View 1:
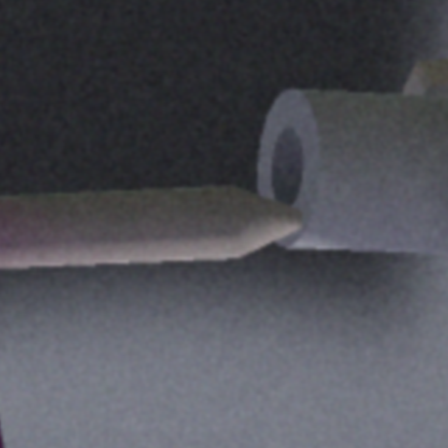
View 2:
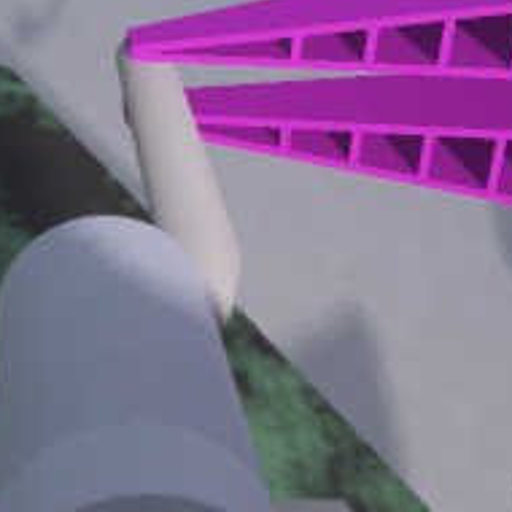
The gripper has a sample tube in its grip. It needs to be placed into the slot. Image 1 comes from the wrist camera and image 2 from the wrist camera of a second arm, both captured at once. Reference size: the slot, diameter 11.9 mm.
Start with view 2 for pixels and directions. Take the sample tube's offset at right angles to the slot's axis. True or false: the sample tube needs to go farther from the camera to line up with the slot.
False

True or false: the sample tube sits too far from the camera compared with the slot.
True

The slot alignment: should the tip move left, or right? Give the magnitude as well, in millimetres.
Left, 12.2 mm

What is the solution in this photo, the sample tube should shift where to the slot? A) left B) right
A

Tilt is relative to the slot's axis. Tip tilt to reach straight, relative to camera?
9° toward the camera.

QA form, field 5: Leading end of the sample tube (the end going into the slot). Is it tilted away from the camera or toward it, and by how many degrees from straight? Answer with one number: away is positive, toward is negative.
9°
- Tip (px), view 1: (300, 218)
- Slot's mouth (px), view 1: (286, 168)
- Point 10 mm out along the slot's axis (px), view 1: (218, 164)
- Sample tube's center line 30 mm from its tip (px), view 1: (74, 228)
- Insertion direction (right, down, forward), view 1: [1.00, 0.05, 0.08]
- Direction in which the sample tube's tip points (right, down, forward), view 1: [1.00, -0.05, -0.04]
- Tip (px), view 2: (218, 321)
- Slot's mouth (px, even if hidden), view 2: (102, 313)
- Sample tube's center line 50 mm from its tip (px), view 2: (147, 72)
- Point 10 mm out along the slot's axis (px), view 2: (94, 254)
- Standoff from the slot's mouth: 2.5 mm
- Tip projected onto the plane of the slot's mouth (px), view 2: (223, 338)
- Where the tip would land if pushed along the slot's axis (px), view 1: (318, 219)

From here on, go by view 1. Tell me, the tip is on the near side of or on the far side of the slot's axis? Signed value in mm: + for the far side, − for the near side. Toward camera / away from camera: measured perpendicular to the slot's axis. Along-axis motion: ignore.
-11.8

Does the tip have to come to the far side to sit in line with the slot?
Yes
